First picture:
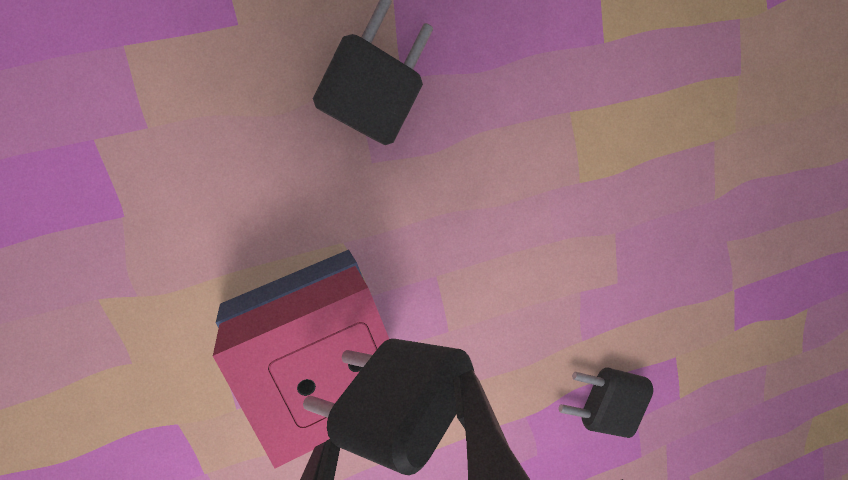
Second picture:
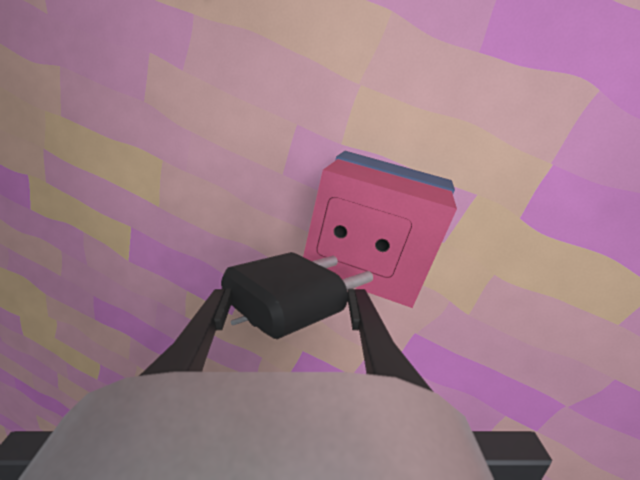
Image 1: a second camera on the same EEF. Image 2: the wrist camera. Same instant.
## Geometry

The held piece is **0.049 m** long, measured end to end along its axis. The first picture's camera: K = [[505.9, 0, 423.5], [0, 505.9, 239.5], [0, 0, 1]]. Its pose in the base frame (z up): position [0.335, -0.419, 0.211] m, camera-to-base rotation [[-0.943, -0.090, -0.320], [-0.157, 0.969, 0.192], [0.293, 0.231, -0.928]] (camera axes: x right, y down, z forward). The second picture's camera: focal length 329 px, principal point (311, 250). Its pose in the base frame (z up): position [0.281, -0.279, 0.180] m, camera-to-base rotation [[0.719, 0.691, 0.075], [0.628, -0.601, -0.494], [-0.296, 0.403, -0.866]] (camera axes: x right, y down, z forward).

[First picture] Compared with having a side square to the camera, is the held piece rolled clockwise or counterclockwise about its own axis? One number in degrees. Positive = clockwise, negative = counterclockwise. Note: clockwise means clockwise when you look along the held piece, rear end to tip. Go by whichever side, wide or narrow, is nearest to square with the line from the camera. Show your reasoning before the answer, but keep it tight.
Across its tip, its midline runs from (303, 408) to (349, 351)
Square to the camera, that would run from (316, 415) to (338, 343)
So it's rolled about 28° clockwise
Answer: 28
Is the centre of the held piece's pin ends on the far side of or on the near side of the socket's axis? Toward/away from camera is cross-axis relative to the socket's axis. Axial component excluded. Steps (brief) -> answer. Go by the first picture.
The first picture: tip at (327, 378), socket at (331, 375)
The second picture: tip at (351, 267), socket at (361, 238)
Let g be the gap along the axis, d the offset away from the first picture's camera, and s the offset to the right in the first picture
s ≈ -1.5 mm
In the first picture it looks 0.5 mm out along the axis: 0.48 g + 0.87 d + 0.01 s = 0.5
In the second picture it looks 12.5 mm out along the axis: 0.4 g - 0.91 d - 0.06 s = 12.5
Solving: g = 14.4 mm, d = -7.3 mm
Answer: Near side
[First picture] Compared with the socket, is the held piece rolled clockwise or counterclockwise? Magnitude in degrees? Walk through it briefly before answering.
Across its tip, its midline runs from (303, 408) to (349, 351)
Matched to the socket, that would run from (300, 402) to (353, 357)
So it's rolled about 12° counterclockwise
Answer: Counterclockwise, 12°
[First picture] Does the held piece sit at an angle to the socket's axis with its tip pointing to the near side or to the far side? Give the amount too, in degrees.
Far side, 7°
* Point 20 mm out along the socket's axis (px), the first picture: (339, 406)
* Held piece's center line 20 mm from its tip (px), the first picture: (368, 389)
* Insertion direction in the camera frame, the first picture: [-0.29, -0.23, 0.93]
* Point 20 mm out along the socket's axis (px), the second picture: (352, 258)
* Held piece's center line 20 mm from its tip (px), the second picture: (314, 279)
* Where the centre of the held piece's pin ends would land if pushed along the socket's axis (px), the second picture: (357, 253)
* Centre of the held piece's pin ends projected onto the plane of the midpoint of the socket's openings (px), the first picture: (323, 358)
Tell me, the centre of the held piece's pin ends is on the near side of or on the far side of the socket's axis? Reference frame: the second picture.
Far side
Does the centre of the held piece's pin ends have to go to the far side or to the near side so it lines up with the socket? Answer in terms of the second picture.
Near side
